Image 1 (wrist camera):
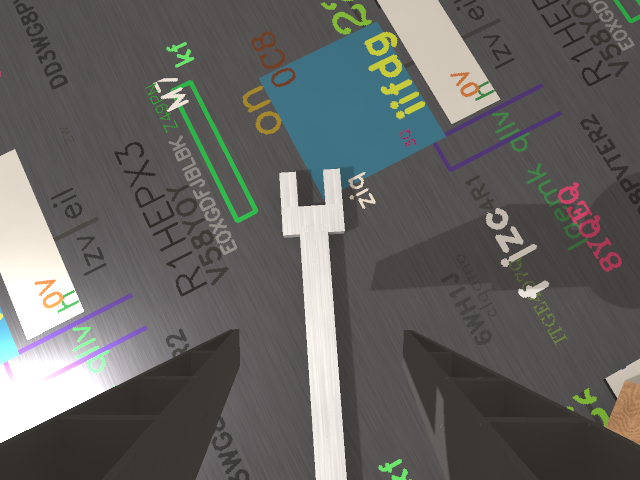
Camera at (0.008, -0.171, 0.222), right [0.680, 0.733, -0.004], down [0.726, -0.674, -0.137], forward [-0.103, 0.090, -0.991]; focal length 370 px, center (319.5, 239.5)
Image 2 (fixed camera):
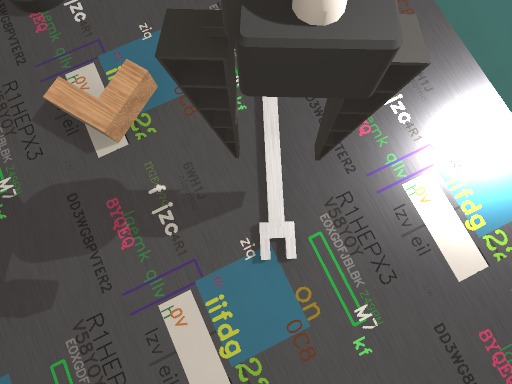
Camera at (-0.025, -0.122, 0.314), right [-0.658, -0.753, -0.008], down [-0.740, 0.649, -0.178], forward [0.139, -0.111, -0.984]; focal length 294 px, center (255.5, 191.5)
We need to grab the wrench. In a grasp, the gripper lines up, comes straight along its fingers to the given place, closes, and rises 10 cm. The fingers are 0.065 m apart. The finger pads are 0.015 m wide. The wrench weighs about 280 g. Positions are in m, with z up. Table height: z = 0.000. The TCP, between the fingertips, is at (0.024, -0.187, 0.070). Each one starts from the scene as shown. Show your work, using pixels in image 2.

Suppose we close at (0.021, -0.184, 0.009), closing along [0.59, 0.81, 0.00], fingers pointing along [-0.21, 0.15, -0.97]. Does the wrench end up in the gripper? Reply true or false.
Open fingertips: (243, 176) and (304, 170)
Their height above the table: 0.009 m
Way in: clear.
The fingers overlap it by 0.002 m from their tips.
Width at the pads: 0.016 m
Once gripped, the pads press on it about 5° from head-on.
Weight: about 280 g
Center of mass: (273, 174)
The pads can hold that.
Answer: true

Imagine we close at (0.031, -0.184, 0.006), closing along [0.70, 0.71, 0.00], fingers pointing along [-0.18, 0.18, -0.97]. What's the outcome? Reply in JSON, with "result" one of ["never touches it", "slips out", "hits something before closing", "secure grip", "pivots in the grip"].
Open fingertips: (237, 165) and (297, 169)
Their height above the table: 0.006 m
Way in: clear.
The fingers overlap it by 0.006 m from their tips.
Width at the pads: 0.017 m
Once gripped, the pads press on it head-on.
Weight: about 280 g
Center of mass: (273, 174)
The pads can hold that.
Answer: {"result": "secure grip"}
